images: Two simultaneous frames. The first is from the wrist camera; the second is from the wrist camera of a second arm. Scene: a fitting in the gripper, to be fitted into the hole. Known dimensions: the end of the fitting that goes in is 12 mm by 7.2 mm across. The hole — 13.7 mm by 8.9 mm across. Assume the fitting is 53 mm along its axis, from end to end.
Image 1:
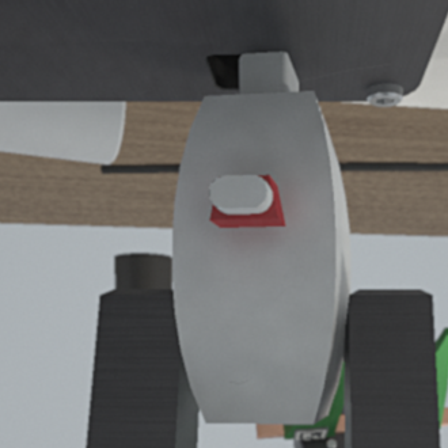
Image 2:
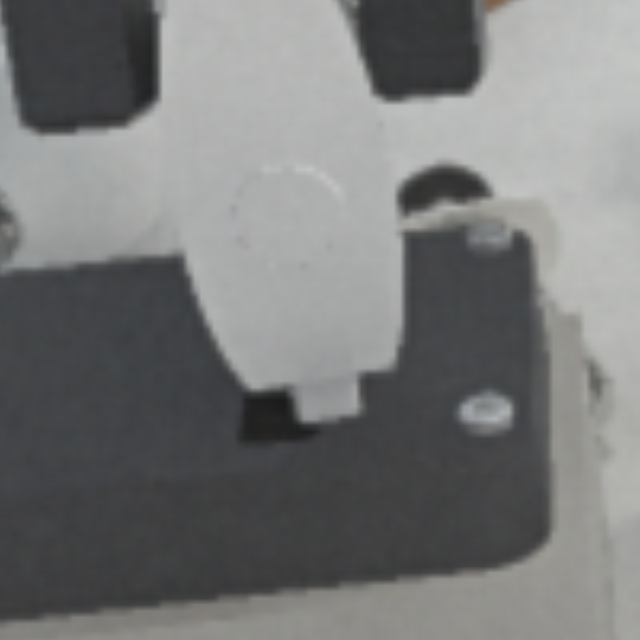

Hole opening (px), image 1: (239, 73)
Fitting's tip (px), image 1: (270, 68)
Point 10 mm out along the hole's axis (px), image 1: (239, 138)
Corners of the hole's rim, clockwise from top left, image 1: (204, 54), (265, 54), (270, 89), (217, 89)
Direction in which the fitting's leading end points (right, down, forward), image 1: [0.00, -1.00, -0.01]
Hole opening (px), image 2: (282, 410)
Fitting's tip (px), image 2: (326, 394)
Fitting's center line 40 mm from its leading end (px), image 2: (262, 69)
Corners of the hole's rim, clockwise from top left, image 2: (248, 383), (325, 375), (317, 437), (237, 446)
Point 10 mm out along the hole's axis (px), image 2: (266, 333)
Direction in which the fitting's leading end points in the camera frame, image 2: [0.06, 0.83, 0.55]
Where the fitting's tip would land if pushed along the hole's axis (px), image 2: (327, 395)
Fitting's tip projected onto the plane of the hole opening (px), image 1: (270, 67)

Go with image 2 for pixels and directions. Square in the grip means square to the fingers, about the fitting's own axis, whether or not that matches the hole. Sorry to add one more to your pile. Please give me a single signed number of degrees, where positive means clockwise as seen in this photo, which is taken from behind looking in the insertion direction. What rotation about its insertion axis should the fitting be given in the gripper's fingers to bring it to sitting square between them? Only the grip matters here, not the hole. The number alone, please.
8

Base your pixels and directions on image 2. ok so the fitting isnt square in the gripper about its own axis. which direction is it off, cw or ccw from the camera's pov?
ccw

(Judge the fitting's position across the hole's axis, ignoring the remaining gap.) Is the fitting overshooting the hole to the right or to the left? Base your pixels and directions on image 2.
right

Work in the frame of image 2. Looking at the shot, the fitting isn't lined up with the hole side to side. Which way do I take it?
Left

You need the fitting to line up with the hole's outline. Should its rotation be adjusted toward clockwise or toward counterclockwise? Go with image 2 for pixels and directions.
It should be adjusted toward clockwise.

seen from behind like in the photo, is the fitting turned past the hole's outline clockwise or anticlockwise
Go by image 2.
anticlockwise

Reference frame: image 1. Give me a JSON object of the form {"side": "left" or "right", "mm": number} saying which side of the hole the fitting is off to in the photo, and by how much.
{"side": "right", "mm": 4.7}
